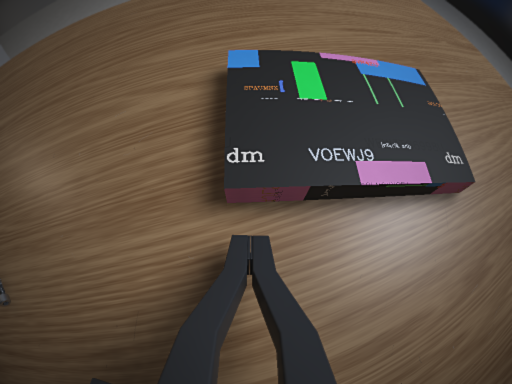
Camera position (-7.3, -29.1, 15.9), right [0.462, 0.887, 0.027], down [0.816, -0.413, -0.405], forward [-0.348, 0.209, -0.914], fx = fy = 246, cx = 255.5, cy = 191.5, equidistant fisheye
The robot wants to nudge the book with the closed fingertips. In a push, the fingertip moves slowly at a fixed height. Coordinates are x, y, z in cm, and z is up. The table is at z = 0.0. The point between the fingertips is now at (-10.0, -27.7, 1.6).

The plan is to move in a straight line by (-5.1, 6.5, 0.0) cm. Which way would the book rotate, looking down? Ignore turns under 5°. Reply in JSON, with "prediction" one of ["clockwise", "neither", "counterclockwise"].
{"prediction": "clockwise"}

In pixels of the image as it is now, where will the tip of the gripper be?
(297, 139)
